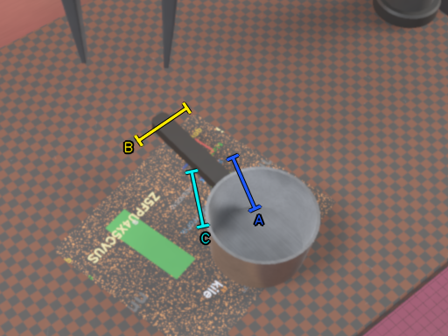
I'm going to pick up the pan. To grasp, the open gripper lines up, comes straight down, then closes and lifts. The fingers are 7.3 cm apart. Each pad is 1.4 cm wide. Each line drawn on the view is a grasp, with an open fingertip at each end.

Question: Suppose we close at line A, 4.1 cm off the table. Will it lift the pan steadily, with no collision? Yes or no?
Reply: Yes
